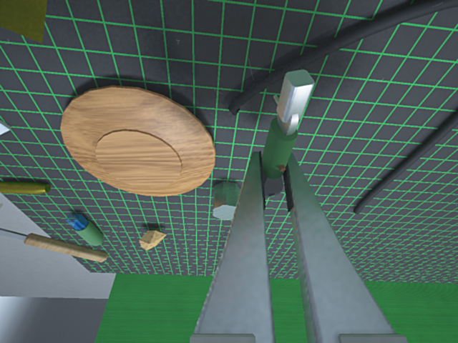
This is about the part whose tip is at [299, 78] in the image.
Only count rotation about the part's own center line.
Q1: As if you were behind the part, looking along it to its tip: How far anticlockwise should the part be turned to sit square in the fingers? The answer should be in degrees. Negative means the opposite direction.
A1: 15
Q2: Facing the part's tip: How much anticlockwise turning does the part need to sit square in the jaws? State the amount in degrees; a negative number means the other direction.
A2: -15
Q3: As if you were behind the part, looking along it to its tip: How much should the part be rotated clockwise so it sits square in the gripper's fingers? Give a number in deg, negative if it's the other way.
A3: -15
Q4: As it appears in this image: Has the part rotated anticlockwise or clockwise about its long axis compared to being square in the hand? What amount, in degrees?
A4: Anticlockwise, 15°
